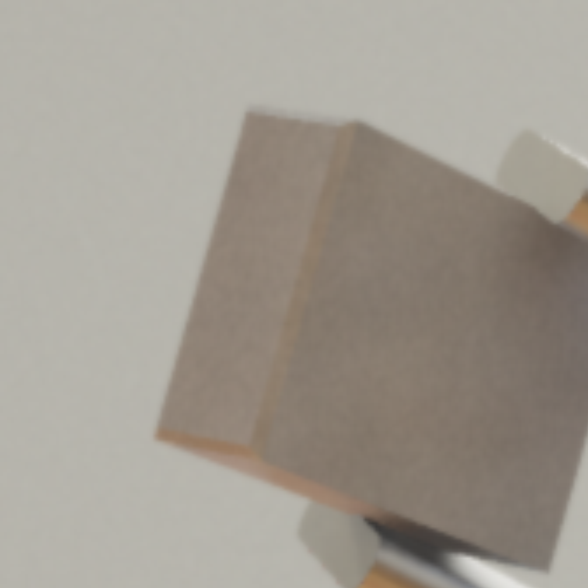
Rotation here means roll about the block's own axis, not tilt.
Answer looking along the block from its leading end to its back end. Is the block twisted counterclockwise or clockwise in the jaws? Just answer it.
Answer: Counterclockwise
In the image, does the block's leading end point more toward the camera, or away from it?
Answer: Toward
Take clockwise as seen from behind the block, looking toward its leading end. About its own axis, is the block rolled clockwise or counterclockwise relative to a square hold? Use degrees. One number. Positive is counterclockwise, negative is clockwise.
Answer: -17
